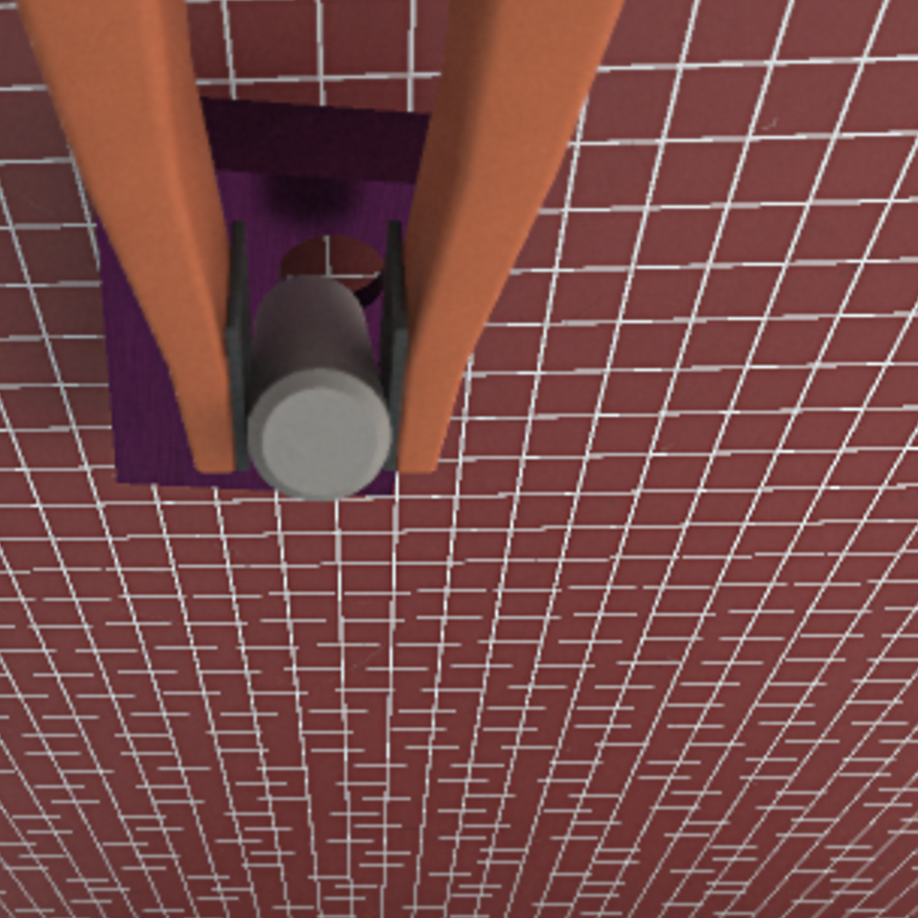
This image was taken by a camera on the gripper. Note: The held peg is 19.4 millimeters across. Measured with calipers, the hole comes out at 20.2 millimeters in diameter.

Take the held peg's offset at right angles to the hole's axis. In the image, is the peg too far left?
Yes
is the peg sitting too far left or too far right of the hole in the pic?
too far left
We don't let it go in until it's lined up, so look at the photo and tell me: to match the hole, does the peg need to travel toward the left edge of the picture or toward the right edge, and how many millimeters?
Toward the right edge, 4 mm
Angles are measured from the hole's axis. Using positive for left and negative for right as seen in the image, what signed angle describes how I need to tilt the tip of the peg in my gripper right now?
-2°
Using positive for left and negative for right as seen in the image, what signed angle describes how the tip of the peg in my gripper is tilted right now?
2°
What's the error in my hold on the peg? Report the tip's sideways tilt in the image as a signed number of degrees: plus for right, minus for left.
-2°
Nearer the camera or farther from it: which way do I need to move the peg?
Farther from it.
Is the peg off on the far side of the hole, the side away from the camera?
No
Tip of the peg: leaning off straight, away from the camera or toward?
Away
